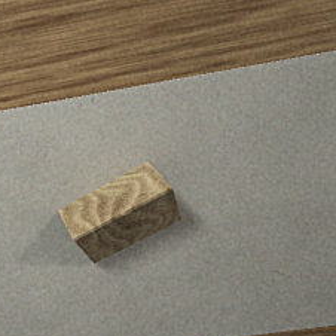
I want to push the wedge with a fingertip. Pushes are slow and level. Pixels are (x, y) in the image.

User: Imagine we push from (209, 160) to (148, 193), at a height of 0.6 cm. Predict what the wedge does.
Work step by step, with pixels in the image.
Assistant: In the image, it goes mostly left.
The center of mass is at (120, 215). Projected to the push's height, it's at (117, 212).
The push's line passes through the center of mass.
Pushing left, through the center of mass, slides it with almost no turn.
Answer: It slides along with almost no turn.
